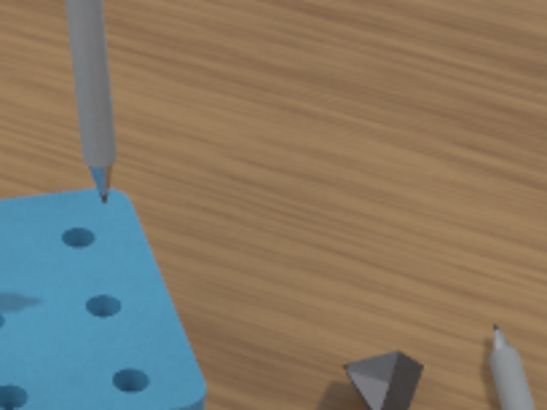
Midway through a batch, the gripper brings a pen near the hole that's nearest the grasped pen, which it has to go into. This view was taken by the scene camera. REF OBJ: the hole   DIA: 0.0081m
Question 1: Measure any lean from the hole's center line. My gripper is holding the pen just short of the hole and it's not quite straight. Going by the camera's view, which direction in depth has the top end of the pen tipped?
Toward the camera
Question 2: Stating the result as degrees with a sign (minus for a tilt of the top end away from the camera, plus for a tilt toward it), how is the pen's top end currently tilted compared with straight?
+6°
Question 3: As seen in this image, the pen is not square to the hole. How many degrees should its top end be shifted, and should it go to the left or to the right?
5 degrees, to the right
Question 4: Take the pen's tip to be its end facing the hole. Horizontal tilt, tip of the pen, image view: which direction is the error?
Right
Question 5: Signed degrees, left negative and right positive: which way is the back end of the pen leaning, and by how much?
-5°
